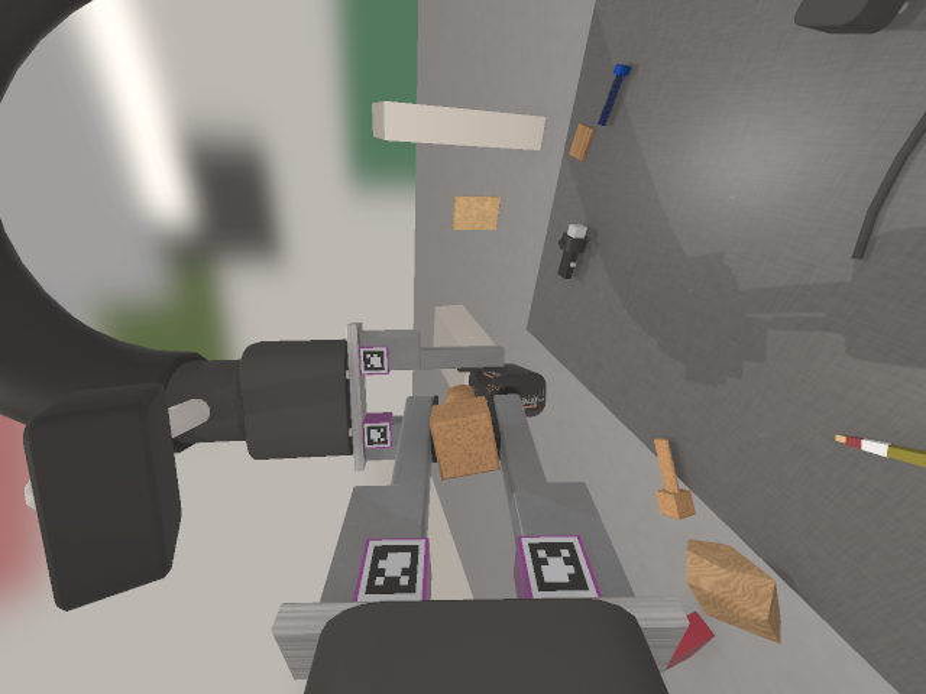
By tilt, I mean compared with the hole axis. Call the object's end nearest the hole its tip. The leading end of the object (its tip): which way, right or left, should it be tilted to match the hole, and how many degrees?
Left, 17°
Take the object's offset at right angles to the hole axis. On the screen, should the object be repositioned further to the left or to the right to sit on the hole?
It should be repositioned further to the right.
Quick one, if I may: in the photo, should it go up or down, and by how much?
Down, 4.5 mm
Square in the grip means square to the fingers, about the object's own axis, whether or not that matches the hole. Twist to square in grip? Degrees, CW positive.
+10°
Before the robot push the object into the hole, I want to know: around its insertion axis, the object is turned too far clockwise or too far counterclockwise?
Too far counterclockwise
